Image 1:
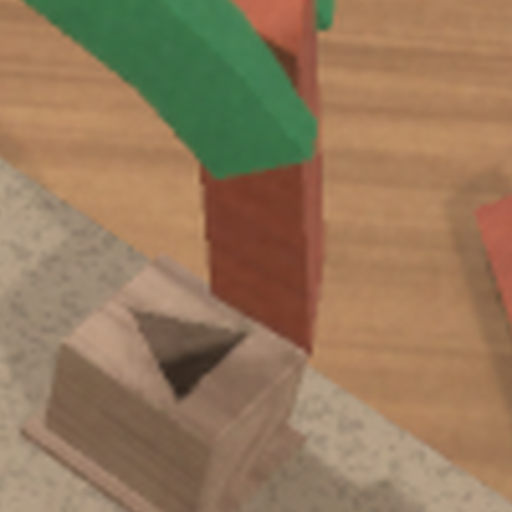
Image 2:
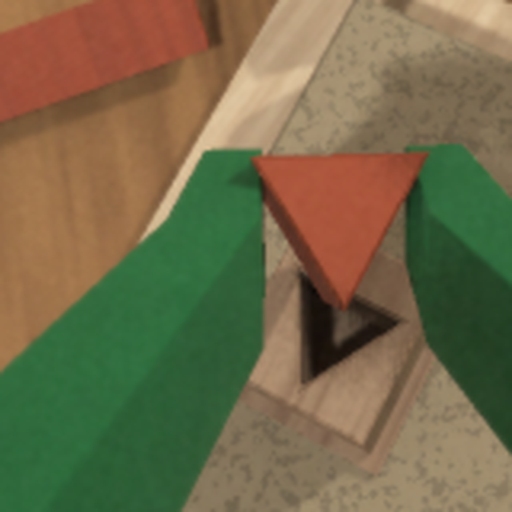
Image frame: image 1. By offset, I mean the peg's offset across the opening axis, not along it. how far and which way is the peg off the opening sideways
9.6 mm right
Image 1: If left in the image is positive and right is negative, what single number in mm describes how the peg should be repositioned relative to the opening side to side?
+9.6 mm
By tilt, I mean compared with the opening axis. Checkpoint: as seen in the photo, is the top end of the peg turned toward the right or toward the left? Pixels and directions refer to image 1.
left
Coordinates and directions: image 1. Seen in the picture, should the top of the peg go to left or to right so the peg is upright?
right
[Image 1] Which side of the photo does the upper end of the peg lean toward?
The left.
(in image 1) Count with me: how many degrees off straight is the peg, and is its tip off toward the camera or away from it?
7.8 degrees, away from the camera.
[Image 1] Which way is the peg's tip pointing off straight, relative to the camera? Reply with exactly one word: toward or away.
away
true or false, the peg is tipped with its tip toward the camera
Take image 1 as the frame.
false
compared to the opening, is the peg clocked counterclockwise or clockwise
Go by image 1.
counterclockwise
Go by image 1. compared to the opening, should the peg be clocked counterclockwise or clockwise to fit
clockwise
